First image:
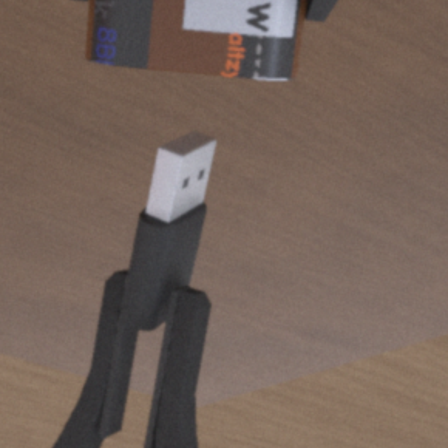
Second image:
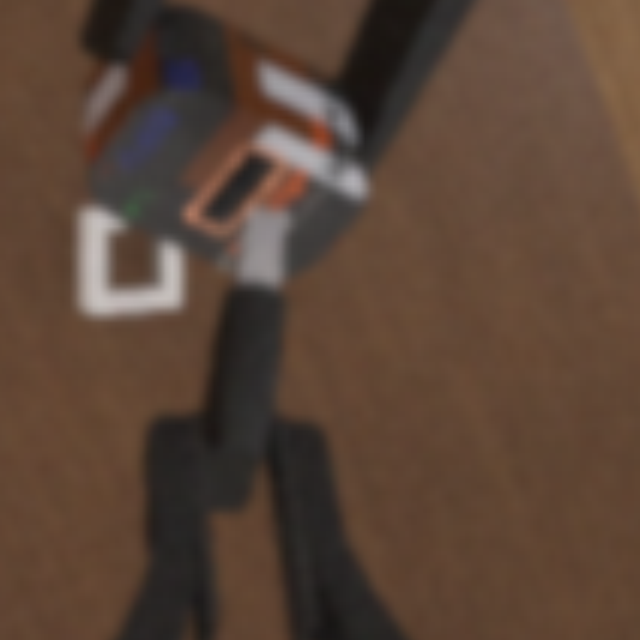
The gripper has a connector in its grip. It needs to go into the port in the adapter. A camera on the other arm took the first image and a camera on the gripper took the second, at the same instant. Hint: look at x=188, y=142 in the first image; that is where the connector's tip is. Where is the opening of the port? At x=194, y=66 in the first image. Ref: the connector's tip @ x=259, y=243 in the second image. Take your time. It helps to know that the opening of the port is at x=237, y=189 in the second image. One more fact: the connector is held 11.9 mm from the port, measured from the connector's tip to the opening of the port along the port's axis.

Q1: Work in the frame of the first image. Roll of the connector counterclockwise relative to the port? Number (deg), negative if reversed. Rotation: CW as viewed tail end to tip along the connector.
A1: 27
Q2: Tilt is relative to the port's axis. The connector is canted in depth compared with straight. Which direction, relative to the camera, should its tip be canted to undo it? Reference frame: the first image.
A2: Away from the camera
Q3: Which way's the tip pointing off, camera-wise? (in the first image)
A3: Toward the camera.
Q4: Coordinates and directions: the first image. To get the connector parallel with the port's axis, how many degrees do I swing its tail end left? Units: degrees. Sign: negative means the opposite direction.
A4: -6
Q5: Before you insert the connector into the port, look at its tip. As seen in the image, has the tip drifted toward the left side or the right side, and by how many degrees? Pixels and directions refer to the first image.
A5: The right side, 6 degrees
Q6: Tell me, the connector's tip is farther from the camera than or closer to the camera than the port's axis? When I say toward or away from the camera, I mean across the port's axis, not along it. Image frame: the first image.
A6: Closer
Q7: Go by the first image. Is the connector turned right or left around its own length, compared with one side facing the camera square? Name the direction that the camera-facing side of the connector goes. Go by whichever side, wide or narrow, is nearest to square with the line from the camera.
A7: Left
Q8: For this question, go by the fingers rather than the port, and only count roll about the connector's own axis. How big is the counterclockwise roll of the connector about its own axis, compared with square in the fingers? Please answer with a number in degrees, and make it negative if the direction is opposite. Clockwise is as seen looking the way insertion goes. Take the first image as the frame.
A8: 1
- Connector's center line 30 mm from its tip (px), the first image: x=155, y=299
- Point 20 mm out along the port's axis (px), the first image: x=182, y=186
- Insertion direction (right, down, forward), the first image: [0.08, -0.97, -0.22]
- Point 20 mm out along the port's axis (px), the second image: x=252, y=304
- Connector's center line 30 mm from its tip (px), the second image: x=230, y=457
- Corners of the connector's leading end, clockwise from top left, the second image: x=248, y=204, x=287, y=211, x=270, y=280, x=233, y=274
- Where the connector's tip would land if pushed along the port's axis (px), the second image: x=250, y=177
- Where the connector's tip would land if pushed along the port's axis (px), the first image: x=195, y=68
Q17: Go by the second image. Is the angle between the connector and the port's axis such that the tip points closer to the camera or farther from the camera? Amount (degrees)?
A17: Closer, 4°
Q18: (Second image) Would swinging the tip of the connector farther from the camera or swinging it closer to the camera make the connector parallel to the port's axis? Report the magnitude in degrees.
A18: Farther, 4°
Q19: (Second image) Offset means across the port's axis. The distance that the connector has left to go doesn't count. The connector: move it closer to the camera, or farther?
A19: Farther
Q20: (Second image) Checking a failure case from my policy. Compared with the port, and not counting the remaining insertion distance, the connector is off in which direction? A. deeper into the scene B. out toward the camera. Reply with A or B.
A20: B
